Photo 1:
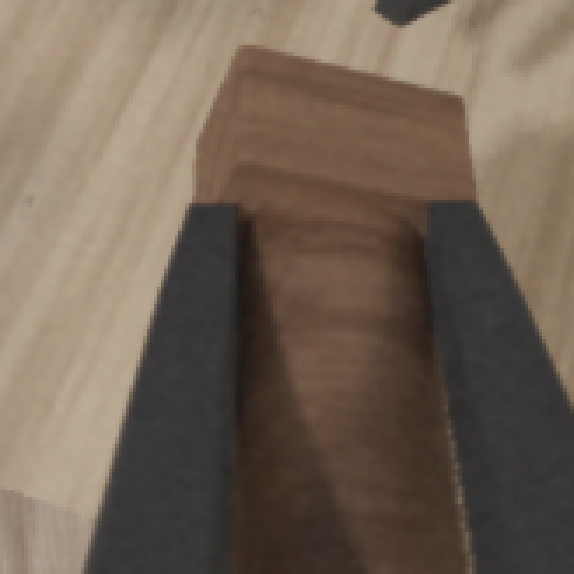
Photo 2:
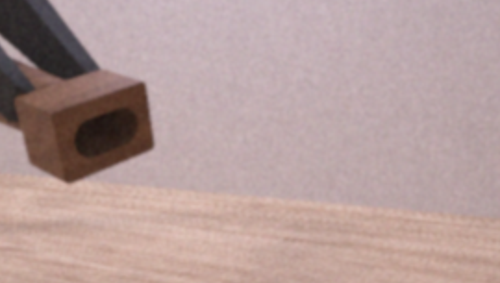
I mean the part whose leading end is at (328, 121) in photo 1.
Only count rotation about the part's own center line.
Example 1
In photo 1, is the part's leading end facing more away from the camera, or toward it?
away
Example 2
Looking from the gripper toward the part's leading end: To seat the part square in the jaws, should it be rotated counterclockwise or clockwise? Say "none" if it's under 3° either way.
counterclockwise
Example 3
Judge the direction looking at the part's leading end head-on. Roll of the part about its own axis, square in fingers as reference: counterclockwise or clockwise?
counterclockwise
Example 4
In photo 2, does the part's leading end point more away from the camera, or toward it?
toward
